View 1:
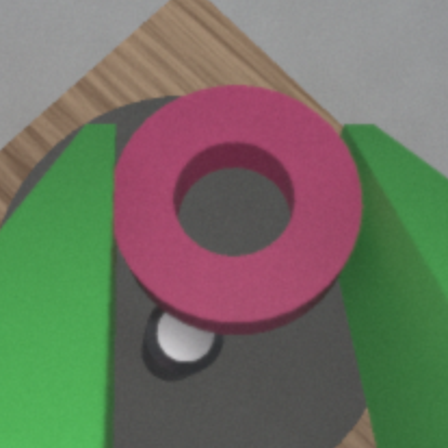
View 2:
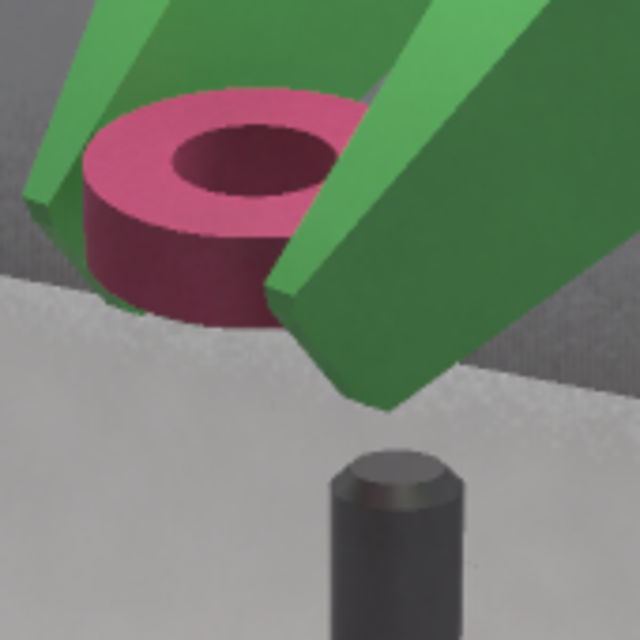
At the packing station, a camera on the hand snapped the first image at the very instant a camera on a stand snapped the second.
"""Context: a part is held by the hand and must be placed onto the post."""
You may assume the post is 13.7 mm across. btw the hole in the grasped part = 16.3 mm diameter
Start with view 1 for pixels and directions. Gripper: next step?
Swing the part's top 7 deg right and 5 deg down in the image, pivoting on its bottom. Shift the part 5.7 mm left and 14.1 mm down in the image. Then guide it straight on.

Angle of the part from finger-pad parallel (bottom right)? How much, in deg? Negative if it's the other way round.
7
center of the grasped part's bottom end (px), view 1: (233, 220)
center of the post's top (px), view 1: (185, 332)
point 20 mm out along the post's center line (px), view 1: (194, 321)
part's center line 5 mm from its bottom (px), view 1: (233, 209)
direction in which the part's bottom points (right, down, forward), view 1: [0.12, 0.34, 0.93]
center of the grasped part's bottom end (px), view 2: (254, 251)
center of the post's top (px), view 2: (397, 466)
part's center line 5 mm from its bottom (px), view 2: (254, 205)
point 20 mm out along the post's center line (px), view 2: (399, 281)
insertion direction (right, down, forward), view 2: [0.04, 0.93, 0.38]
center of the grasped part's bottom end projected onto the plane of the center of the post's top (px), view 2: (255, 484)
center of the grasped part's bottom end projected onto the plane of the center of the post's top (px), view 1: (216, 250)
